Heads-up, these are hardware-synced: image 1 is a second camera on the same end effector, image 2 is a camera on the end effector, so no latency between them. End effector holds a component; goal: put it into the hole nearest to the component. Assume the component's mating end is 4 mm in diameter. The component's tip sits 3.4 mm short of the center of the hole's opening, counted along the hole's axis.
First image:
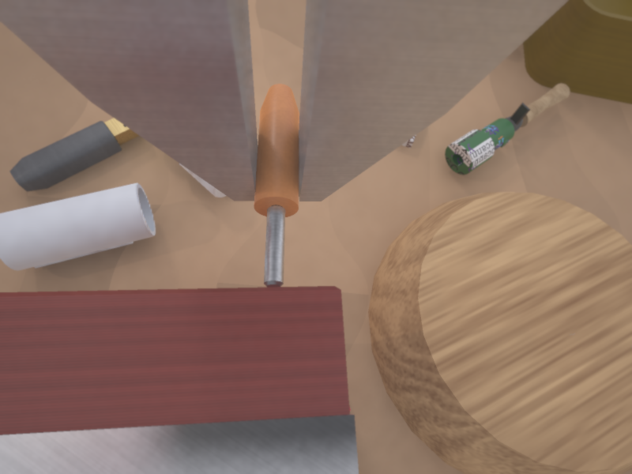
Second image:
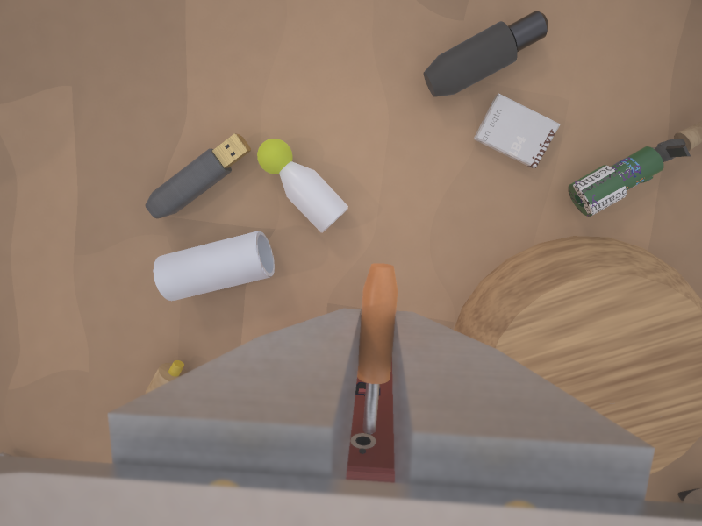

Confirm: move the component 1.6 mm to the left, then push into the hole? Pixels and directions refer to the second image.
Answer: Yes. It's already straight, so go ahead.
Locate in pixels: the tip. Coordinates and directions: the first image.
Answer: (273, 286)
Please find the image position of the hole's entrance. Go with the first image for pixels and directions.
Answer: (265, 303)
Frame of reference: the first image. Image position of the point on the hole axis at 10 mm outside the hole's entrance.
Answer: (265, 255)
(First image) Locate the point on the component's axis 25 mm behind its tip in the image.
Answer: (277, 180)
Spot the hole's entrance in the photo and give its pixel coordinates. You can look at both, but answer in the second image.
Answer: (363, 440)
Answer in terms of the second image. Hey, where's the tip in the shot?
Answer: (369, 431)
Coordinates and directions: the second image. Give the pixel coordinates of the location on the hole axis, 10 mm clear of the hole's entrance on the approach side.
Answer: (364, 411)
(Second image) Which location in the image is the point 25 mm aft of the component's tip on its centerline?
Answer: (375, 354)
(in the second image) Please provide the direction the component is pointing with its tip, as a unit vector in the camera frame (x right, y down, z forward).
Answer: [-0.07, 0.98, 0.19]
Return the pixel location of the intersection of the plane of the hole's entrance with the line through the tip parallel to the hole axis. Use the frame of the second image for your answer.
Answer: (368, 441)
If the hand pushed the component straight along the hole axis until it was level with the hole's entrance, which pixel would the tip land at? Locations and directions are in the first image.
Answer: (273, 302)
